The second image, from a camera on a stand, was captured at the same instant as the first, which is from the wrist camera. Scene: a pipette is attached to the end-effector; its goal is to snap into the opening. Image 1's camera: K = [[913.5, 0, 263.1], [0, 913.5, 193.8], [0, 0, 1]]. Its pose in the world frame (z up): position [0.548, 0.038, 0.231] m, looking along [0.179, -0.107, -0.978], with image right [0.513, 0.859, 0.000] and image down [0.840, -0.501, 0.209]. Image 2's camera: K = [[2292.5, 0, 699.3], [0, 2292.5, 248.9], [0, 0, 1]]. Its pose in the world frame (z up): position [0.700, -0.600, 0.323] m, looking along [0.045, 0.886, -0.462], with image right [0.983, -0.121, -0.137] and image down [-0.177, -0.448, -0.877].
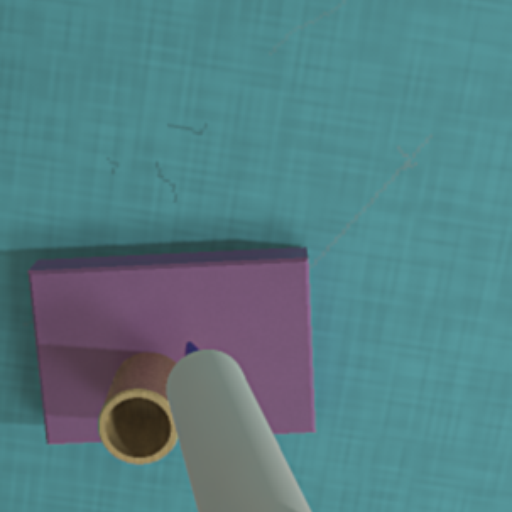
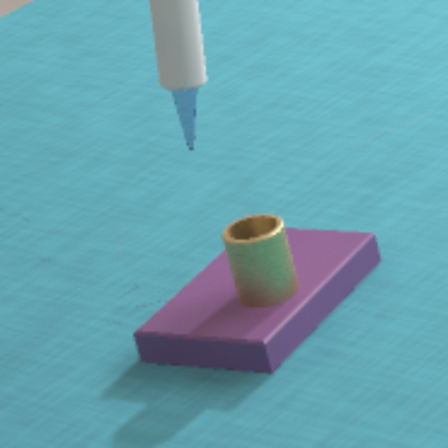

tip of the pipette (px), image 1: (189, 345)
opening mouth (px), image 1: (138, 427)
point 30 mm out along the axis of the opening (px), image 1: (115, 506)
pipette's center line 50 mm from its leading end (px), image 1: (241, 481)
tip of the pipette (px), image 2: (191, 149)
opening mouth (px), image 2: (252, 227)
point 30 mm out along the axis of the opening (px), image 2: (226, 128)
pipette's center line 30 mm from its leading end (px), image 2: (178, 43)
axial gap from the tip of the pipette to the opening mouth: 1.61 cm
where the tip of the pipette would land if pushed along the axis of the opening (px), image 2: (204, 200)
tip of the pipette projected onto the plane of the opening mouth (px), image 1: (195, 315)

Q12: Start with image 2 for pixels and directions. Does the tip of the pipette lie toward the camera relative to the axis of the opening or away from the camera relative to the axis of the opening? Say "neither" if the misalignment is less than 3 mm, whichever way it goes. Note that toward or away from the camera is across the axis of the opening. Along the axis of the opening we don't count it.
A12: away

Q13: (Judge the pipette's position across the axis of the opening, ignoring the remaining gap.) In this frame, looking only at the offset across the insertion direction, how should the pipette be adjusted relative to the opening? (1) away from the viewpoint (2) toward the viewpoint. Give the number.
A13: 2

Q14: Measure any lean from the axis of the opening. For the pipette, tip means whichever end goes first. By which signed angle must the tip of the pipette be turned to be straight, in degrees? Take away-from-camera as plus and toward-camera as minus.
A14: +10°

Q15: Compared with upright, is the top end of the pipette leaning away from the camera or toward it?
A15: away

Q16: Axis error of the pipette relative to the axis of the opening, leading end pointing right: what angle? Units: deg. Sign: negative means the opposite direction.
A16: -8

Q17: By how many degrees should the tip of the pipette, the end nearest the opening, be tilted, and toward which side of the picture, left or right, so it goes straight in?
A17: 8° to the right

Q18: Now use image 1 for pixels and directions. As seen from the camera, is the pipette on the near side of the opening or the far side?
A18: near
